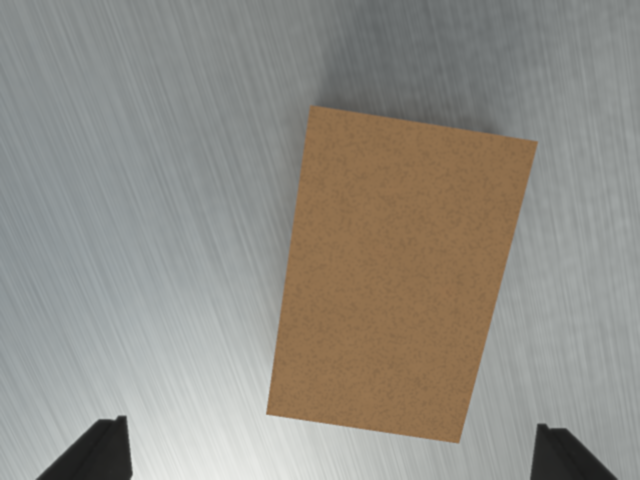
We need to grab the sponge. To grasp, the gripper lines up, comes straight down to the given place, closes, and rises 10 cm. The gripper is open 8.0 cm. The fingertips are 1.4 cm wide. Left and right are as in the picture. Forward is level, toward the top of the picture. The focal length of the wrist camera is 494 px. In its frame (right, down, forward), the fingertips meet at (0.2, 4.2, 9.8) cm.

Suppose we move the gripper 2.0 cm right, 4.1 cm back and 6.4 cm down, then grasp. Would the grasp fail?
Yes.

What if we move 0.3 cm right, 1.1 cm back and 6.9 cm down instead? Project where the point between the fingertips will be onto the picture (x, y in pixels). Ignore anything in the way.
(339, 343)

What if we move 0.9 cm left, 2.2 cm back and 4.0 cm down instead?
(299, 420)
